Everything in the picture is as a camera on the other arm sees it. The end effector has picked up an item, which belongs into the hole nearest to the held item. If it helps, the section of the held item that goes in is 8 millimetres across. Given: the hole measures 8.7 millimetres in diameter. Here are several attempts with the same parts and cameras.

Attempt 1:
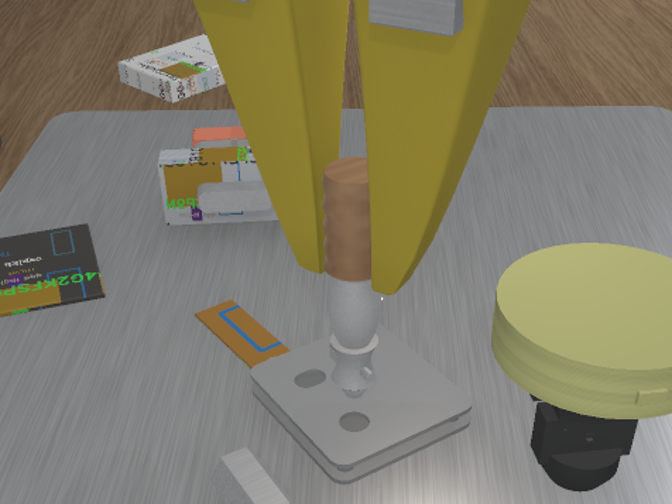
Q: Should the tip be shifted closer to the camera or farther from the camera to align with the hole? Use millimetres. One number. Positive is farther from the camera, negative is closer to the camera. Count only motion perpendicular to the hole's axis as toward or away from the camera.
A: 0.0
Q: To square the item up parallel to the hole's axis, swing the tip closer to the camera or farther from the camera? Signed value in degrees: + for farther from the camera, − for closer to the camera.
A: 0
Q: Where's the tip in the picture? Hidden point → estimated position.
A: (354, 393)
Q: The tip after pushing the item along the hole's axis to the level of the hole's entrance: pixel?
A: (354, 421)
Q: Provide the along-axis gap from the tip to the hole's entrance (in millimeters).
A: 10.7 mm

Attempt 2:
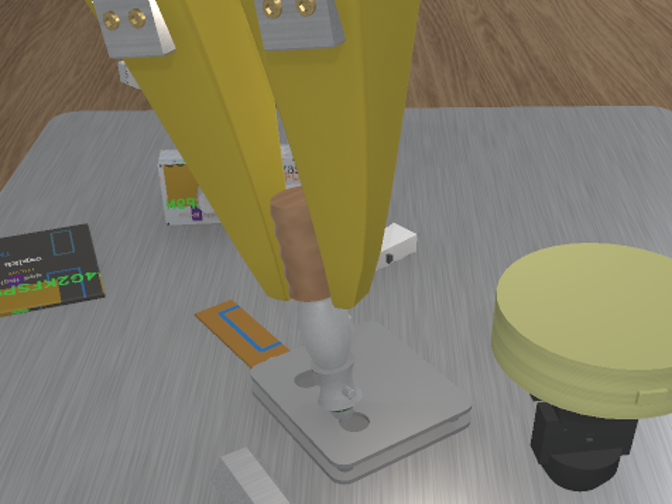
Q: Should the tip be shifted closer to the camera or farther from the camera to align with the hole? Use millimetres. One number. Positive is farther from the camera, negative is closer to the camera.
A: -2.3
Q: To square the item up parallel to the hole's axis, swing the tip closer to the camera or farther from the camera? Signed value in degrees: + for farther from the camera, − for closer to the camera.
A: 6
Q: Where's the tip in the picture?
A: (343, 414)
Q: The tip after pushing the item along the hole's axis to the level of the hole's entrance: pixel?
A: (343, 416)
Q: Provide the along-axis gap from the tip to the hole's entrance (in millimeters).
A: 0.6 mm
